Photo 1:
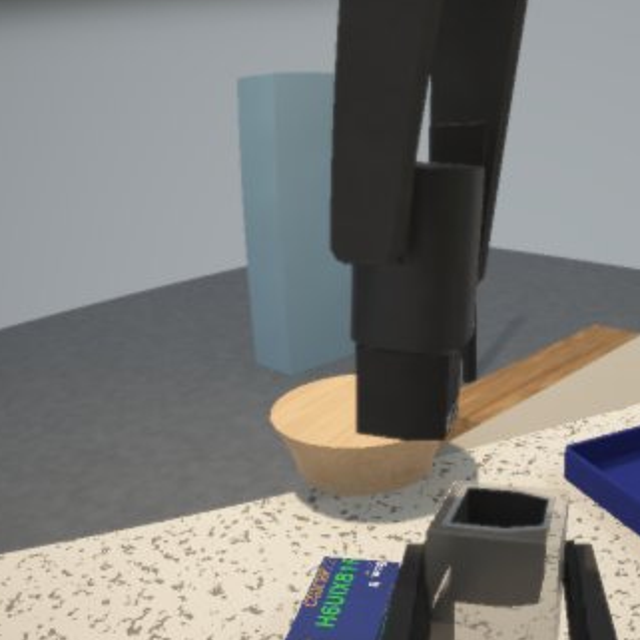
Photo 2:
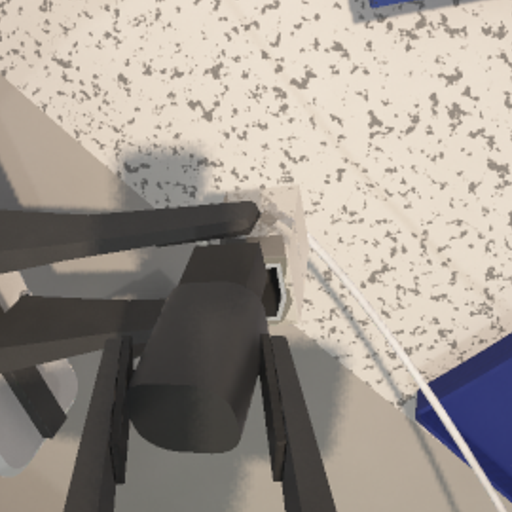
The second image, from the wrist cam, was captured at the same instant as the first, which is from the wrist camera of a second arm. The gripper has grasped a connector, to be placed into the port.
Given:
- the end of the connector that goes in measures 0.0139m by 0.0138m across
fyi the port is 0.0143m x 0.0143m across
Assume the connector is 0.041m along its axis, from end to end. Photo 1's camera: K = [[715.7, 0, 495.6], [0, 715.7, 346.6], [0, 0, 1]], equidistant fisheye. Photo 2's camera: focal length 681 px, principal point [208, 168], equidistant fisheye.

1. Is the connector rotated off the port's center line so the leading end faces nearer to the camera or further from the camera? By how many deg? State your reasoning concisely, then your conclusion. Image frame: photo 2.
Leading end at [234, 270]
30 mm back along its center line: [198, 372]
If it were straight, that would be at [206, 365]
The difference has a component of 9.6 px further from the camera
At about 4.03 px/mm, that's 9.6 / 4.03 = 2.4 mm
Its tail end leans asin(2.4 / 30) = 5° that way, so its leading end points nearer to the camera
Answer: 5 degrees nearer
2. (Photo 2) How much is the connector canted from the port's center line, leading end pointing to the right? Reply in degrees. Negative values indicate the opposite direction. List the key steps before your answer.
Leading end at [234, 270]
30 mm back along its center line: [198, 372]
If it were straight, that would be at [206, 365]
The difference has a component of 6.4 px to the left
At about 5.7 px/mm, that's 6.4 / 5.7 = 1.1 mm
Its tail end leans asin(1.1 / 30) = 2° that way, so its leading end points to the right
Answer: 2
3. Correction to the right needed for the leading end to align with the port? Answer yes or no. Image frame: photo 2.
Yes
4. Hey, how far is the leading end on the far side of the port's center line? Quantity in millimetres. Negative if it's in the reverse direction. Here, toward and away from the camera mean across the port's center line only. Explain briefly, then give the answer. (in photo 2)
Photo 2: leading end at [234, 270], port at [251, 294]
Photo 1: leading end at [409, 423], port at [502, 508]
Let g be the gap along the axis, d the offset away from photo 2's camera, and s the offset to the right in photo 2
s ≈ -5.0 mm
In photo 2 it looks -4.1 mm out along the axis: 0.6 g + 0.8 d + 0.02 s = -4.1
In photo 1 it looks 13.1 mm out along the axis: 0.9 g - 0.22 d + 0.37 s = 13.1
Solving: g = 13.0 mm, d = -14.8 mm
Answer: -14.8
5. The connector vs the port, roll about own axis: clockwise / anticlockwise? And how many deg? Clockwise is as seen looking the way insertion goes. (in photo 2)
1 degree anticlockwise
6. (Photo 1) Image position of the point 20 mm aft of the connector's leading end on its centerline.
[414, 303]
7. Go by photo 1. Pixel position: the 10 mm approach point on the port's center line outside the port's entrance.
[504, 451]
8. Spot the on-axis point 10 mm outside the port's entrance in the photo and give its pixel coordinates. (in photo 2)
[245, 320]
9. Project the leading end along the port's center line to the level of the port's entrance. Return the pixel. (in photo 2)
[243, 237]
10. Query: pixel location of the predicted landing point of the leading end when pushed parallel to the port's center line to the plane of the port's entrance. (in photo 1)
[410, 496]
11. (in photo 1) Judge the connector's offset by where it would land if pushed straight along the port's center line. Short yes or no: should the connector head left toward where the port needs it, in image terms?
No
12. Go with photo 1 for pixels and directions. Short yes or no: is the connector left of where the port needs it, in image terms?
Yes
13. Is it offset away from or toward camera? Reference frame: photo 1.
Away
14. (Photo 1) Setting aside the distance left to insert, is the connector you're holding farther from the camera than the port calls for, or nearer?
Farther
